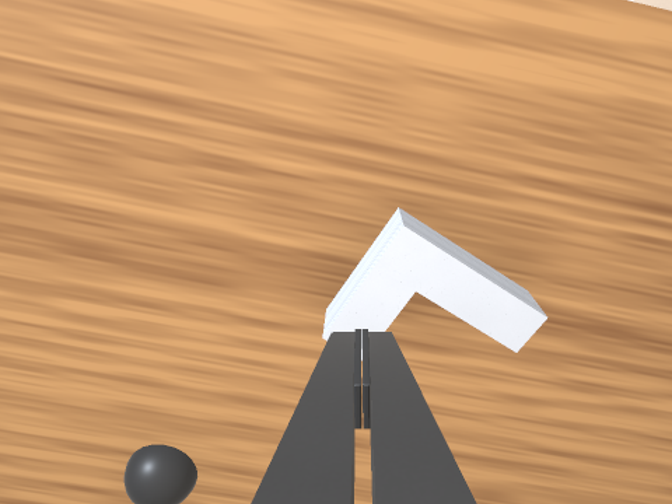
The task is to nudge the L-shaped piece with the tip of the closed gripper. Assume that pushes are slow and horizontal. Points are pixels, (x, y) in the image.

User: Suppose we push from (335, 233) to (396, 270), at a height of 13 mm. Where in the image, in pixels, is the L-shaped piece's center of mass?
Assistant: (425, 287)

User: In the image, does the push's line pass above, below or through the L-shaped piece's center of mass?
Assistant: Through it

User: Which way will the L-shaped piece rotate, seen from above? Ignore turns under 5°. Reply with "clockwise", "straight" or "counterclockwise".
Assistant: straight
